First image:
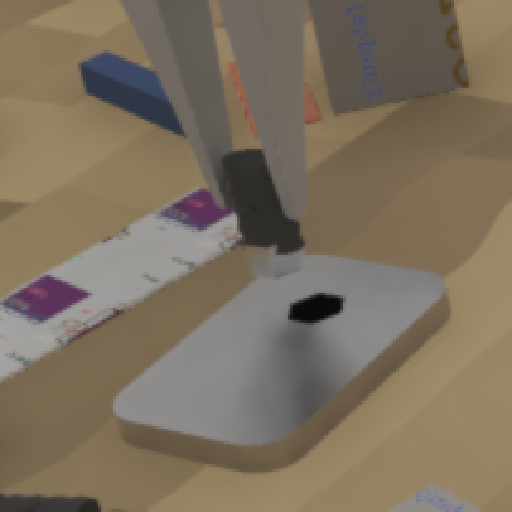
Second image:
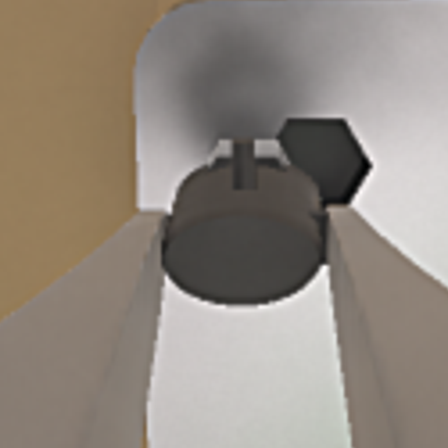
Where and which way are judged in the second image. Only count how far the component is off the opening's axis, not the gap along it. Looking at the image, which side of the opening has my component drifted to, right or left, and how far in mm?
Left, 9.9 mm
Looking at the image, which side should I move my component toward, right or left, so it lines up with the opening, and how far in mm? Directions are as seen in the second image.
Right, 9.9 mm
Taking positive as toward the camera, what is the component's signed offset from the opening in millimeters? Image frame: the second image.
+1.3 mm
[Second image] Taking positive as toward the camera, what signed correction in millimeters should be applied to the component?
-1.3 mm
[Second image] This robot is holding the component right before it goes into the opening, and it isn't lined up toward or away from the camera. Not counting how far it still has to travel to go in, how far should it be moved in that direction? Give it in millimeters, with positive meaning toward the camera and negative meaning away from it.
-1.3 mm
